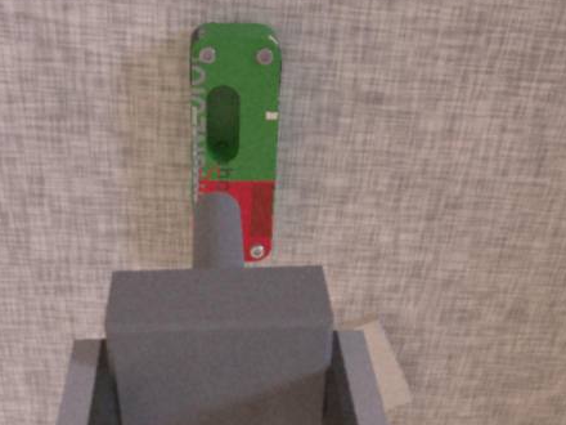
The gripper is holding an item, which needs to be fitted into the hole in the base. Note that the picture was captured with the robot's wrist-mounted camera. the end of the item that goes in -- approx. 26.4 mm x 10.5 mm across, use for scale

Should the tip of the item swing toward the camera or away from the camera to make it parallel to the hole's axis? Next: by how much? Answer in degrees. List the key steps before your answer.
Tip at (217, 241)
50 mm back along its center line: (222, 387)
If it were straight, that would be at (222, 387)
The difference has a component of 0.0 px toward the camera
At about 4.16 px/mm, that's 0.0 / 4.16 = 0.0 mm
Its rear end leans asin(0.0 / 50) = 0° that way
Final answer: 0°
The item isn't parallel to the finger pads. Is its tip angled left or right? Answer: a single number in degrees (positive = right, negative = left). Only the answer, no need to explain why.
0
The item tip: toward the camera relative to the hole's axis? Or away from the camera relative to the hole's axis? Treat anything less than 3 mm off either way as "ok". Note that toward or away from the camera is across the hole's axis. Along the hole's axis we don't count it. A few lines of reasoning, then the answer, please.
Tip at (217, 241), hole at (223, 125)
Gap along the axis ≈ 87.4 mm
Pushed straight in, it lands at (213, 97)
Its miss has a component of 27.5 px toward the camera
Scale that way ≈ 2.95 px/mm
Offset = 27.5 / 2.95 = 9.3 mm
Final answer: Toward
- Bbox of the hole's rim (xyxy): [206, 85, 240, 162]
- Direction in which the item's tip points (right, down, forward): [-0.08, -0.59, 0.80]
